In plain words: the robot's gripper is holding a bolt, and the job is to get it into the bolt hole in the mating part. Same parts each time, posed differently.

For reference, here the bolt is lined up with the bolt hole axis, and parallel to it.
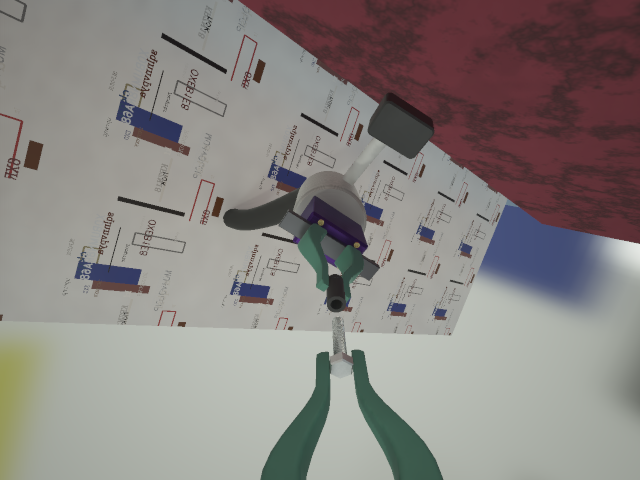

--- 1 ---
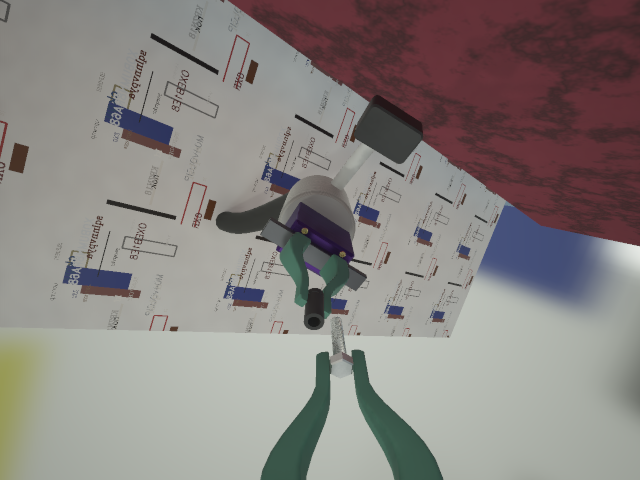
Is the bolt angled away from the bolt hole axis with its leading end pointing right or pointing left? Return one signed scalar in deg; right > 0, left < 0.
-2

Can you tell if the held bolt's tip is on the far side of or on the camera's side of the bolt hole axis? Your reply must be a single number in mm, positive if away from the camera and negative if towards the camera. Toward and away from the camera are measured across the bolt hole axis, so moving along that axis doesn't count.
-2.3

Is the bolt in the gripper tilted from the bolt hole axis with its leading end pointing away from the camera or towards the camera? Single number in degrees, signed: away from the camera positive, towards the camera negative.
0
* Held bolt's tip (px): x=336, y=321
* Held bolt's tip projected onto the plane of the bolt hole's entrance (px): x=335, y=317
